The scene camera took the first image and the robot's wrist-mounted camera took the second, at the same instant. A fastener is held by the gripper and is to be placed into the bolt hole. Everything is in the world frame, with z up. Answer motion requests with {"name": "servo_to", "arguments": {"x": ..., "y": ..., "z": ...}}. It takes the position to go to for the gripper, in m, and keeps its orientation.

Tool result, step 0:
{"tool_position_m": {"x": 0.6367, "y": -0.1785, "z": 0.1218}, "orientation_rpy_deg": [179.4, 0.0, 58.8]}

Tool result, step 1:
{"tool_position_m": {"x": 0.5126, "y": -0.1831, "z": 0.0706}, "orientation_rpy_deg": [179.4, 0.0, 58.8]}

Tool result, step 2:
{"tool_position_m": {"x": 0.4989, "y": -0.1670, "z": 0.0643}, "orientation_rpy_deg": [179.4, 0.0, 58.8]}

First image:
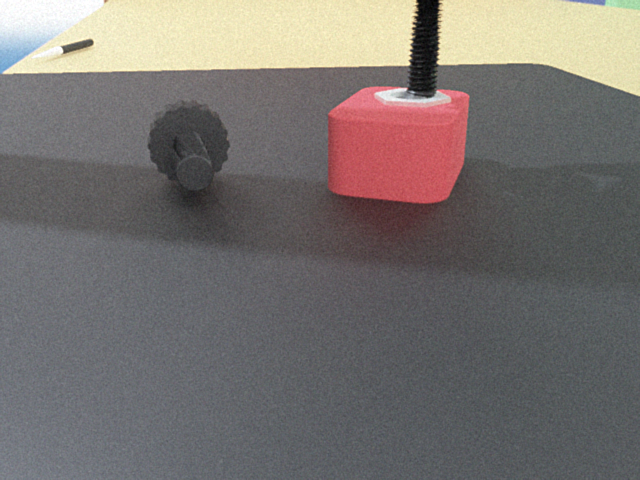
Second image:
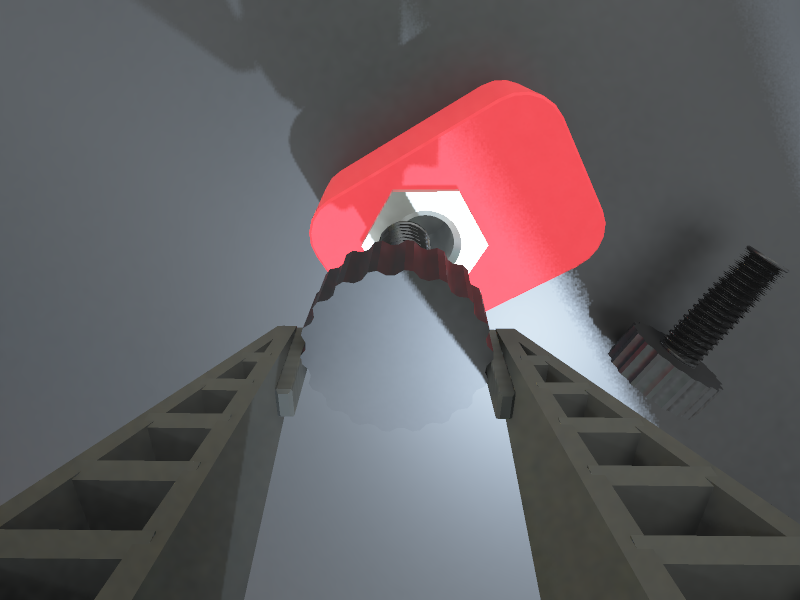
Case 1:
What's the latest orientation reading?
[179.4, 0.0, 58.8]
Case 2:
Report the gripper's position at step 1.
{"x": 0.5126, "y": -0.1831, "z": 0.0706}
